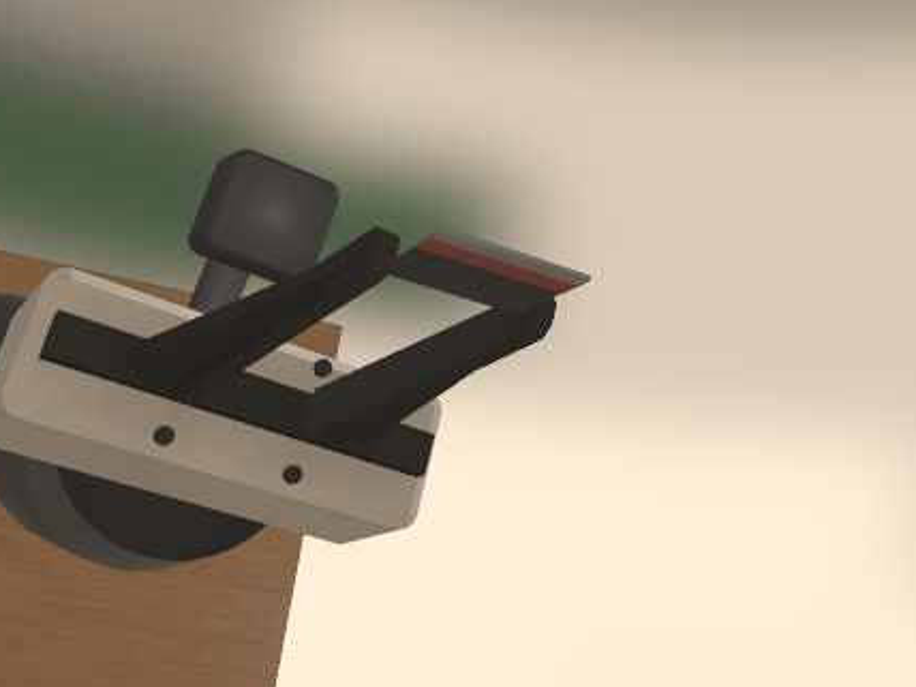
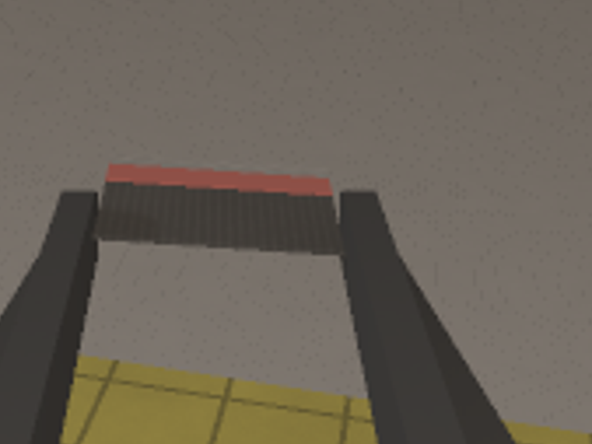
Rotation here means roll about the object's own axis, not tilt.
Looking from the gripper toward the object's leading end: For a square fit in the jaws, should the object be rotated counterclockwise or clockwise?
Counterclockwise
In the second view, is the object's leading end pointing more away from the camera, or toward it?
Away
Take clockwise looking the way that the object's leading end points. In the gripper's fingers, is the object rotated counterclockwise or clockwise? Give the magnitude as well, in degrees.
4° clockwise
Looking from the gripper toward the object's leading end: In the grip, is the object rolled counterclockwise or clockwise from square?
Clockwise
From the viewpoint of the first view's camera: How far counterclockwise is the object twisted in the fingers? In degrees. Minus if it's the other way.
4
